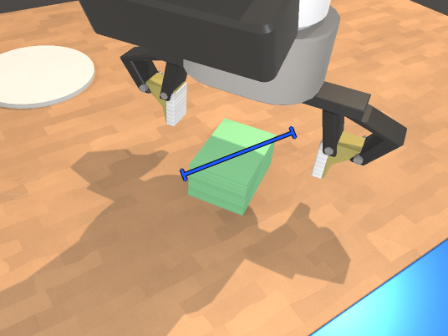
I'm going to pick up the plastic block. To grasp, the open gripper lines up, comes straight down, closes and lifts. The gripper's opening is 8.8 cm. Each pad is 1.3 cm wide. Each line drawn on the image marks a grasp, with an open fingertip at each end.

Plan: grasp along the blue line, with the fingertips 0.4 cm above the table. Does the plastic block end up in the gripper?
No.
